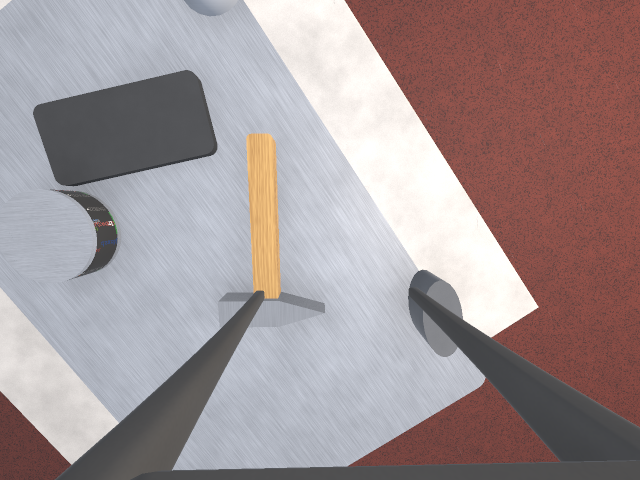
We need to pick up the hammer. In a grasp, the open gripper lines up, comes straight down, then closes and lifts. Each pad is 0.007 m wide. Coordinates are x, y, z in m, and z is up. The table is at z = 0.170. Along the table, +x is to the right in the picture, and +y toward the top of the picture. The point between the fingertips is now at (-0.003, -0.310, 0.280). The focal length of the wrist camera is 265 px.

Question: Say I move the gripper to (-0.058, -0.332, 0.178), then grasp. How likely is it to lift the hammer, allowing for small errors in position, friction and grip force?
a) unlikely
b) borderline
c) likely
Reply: c

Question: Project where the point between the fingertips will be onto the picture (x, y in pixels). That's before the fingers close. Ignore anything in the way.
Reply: (275, 281)
